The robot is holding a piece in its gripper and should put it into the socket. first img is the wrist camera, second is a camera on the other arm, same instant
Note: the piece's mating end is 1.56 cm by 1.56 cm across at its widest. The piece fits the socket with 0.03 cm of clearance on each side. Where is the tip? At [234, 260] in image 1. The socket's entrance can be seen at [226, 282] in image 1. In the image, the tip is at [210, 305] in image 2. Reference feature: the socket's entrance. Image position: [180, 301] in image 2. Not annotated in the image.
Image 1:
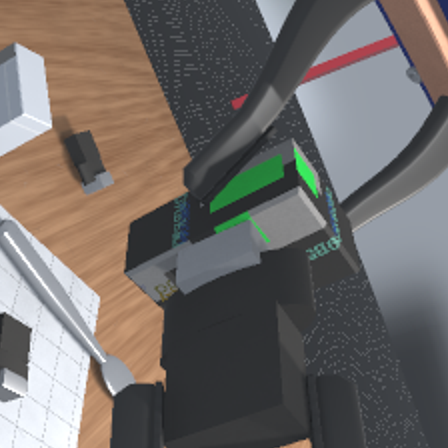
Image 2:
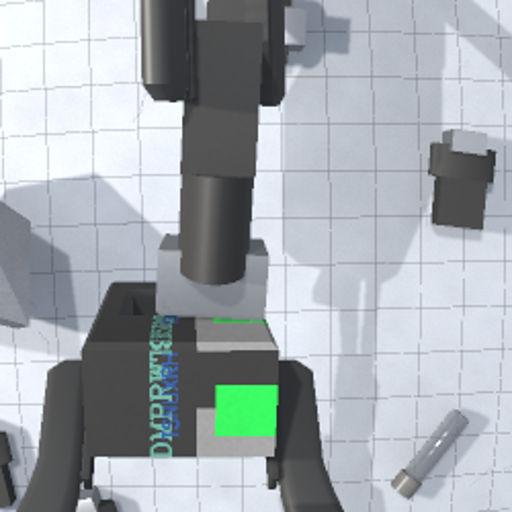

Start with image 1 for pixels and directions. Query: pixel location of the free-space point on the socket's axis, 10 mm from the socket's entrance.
[227, 320]

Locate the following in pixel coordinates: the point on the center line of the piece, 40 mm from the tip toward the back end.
[236, 434]

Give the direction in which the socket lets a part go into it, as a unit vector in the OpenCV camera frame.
[-0.03, -0.76, 0.65]

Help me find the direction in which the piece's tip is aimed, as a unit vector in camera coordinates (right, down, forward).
[-0.01, -0.73, 0.68]

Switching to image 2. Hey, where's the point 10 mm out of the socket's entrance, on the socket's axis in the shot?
[180, 238]

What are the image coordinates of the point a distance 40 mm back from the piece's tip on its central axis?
[224, 39]

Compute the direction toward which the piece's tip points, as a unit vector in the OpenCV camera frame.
[-0.04, 0.97, 0.25]

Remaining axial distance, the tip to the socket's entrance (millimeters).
0.5 mm

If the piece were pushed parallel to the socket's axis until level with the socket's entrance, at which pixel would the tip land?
[210, 308]

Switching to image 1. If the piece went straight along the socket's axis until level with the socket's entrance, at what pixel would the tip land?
[234, 258]

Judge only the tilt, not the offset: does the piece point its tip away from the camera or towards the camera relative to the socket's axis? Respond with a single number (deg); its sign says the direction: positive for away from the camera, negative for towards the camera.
2

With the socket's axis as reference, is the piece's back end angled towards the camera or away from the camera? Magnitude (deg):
towards, 2°

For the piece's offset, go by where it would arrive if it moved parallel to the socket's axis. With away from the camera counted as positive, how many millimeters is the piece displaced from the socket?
-6.5 mm

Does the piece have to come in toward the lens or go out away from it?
out

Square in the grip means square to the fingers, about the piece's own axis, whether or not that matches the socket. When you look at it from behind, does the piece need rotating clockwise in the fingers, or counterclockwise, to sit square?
clockwise

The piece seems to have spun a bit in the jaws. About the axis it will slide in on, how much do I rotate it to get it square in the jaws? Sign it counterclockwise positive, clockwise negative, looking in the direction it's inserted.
-28°

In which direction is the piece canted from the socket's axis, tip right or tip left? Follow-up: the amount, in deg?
right, 1°

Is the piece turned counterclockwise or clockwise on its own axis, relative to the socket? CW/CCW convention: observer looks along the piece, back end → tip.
clockwise

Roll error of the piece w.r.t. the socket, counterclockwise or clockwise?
clockwise

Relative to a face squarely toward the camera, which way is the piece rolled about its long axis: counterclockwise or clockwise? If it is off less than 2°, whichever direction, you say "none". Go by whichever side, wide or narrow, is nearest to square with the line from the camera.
counterclockwise

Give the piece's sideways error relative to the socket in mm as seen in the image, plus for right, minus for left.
+1.7 mm

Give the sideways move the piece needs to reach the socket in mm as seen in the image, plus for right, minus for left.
-1.7 mm

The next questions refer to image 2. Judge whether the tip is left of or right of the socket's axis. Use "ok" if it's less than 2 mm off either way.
right

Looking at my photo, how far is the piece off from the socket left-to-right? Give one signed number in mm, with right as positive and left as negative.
+4.8 mm
